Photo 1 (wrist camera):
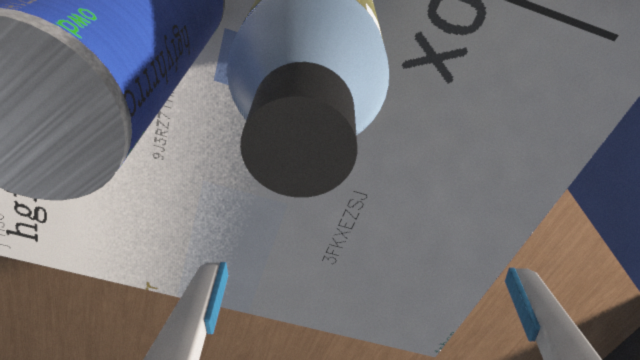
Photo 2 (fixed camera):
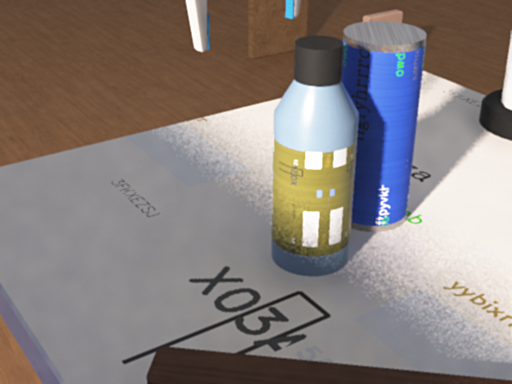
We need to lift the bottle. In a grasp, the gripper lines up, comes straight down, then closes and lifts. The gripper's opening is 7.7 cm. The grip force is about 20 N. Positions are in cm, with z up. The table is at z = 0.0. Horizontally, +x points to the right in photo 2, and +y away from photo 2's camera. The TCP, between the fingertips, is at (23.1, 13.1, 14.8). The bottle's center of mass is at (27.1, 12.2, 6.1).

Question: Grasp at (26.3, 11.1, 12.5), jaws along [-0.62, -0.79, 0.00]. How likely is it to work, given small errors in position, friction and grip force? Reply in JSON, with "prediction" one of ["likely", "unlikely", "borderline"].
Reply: {"prediction": "likely"}
